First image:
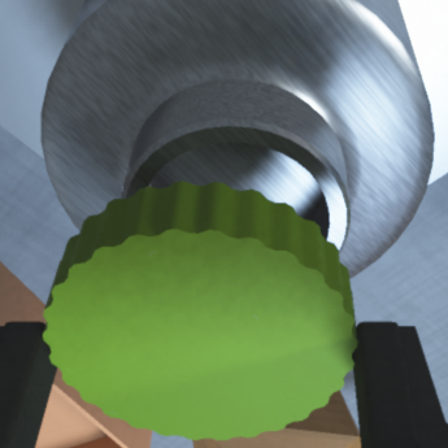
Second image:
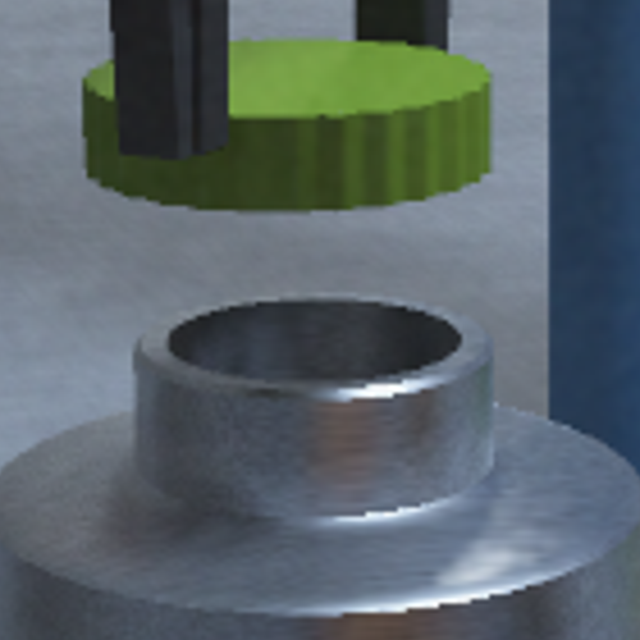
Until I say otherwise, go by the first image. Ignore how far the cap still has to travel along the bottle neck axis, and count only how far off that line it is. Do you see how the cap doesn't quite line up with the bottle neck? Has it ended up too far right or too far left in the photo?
It's ended up too far left.
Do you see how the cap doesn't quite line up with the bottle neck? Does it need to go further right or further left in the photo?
It needs to go further right.
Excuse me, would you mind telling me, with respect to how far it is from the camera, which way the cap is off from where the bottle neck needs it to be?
Too near the camera
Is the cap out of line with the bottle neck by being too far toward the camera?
Yes
